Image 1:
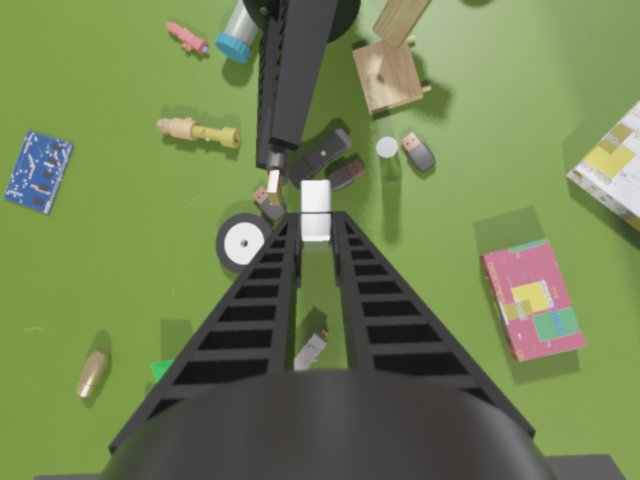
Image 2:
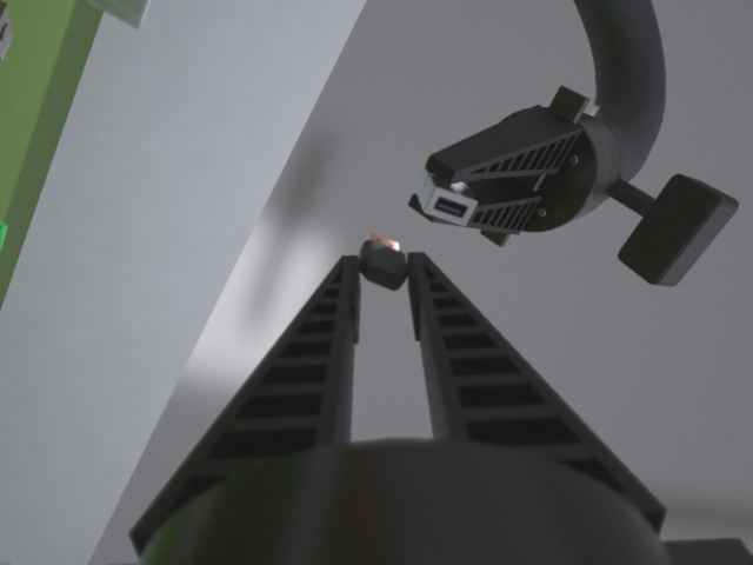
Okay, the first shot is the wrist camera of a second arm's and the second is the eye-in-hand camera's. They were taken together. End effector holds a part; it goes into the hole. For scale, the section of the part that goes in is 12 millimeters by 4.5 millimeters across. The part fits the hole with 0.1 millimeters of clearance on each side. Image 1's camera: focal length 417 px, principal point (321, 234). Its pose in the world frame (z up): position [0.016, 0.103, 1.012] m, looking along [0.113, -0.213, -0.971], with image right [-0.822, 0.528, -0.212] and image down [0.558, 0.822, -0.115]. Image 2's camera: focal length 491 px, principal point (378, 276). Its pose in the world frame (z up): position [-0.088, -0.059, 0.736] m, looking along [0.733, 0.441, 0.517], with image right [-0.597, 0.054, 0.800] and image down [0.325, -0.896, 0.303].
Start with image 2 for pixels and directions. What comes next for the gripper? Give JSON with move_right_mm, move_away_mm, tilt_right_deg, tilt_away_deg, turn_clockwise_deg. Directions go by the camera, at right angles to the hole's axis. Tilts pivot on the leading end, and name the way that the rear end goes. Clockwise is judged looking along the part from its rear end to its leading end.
{"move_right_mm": 29.5, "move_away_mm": -1.4, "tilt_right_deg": 2, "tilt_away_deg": 8, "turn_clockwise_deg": -3}
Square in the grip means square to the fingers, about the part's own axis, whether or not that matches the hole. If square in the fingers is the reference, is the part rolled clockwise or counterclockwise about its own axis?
Clockwise
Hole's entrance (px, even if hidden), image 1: (316, 190)
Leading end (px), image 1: (273, 199)
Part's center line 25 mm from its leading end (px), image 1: (280, 154)
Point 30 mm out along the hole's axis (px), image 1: (316, 126)
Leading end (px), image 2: (382, 242)
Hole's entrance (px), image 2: (450, 207)
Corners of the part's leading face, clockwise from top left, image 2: (370, 231), (398, 243), (393, 252), (365, 241)
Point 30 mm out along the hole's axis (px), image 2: (469, 245)
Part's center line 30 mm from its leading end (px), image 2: (383, 276)
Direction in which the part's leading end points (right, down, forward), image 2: [-0.01, -0.44, 0.90]
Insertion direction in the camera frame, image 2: [-0.09, -0.55, 0.83]
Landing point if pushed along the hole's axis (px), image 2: (380, 235)
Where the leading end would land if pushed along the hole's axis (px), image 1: (273, 210)
